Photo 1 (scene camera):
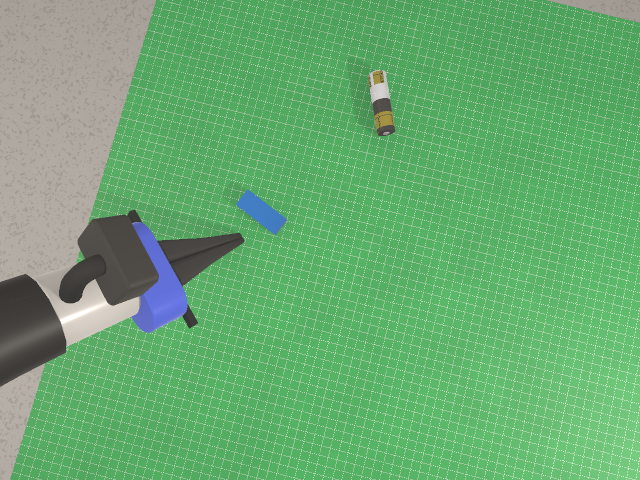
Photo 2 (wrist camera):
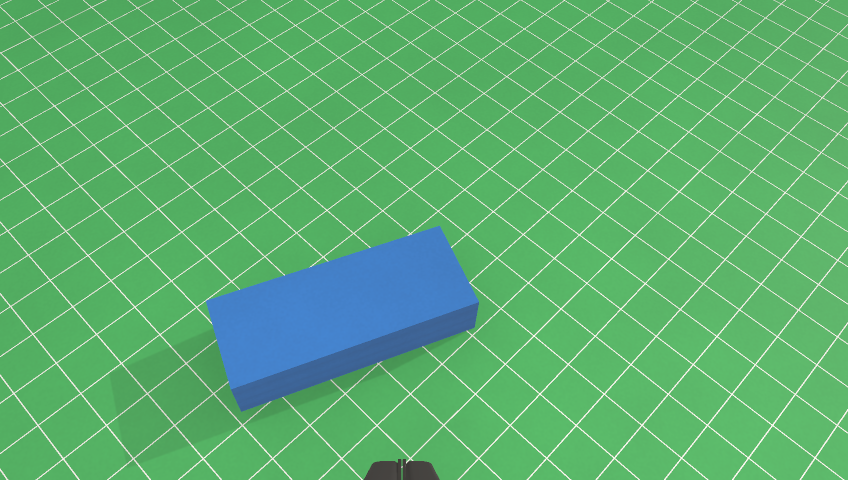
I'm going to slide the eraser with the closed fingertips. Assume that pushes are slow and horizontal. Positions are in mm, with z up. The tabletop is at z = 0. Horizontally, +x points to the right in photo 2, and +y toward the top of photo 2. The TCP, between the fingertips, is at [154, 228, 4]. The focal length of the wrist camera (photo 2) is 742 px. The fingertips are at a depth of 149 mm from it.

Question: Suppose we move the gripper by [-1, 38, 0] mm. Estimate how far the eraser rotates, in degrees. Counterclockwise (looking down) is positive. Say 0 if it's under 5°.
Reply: 23

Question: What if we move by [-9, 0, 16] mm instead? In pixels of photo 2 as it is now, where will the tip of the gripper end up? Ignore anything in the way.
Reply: [352, 442]
